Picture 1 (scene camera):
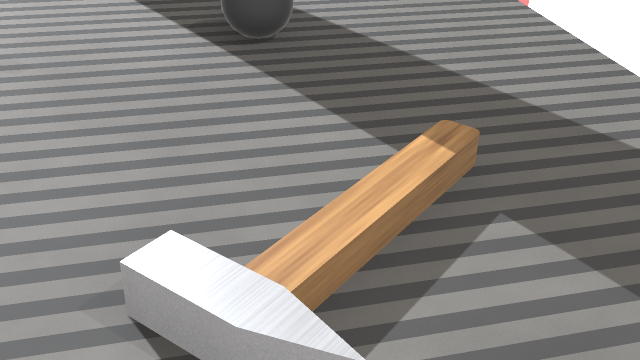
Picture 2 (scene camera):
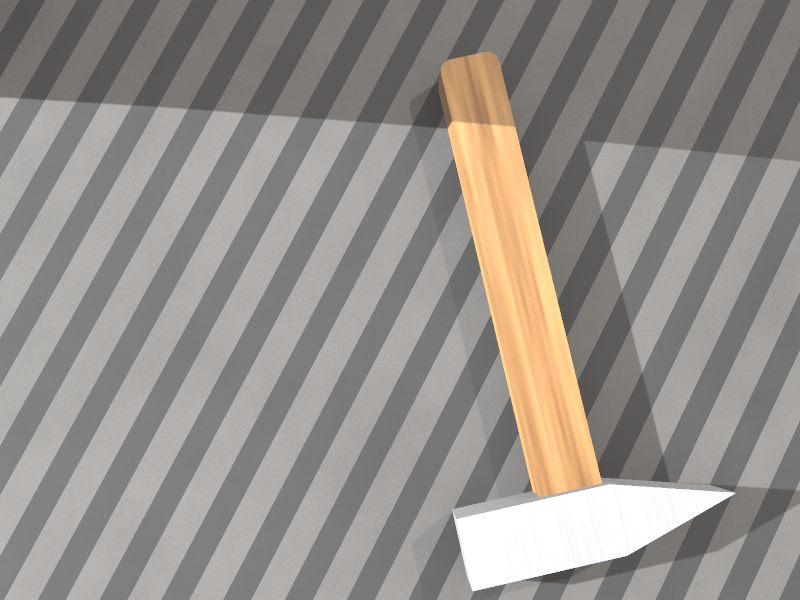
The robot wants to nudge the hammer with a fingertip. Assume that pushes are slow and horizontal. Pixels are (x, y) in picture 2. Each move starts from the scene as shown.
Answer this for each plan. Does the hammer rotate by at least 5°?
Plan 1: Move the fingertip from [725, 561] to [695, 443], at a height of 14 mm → Yes.
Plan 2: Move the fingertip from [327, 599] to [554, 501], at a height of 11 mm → No.
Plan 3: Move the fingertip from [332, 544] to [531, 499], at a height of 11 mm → No.
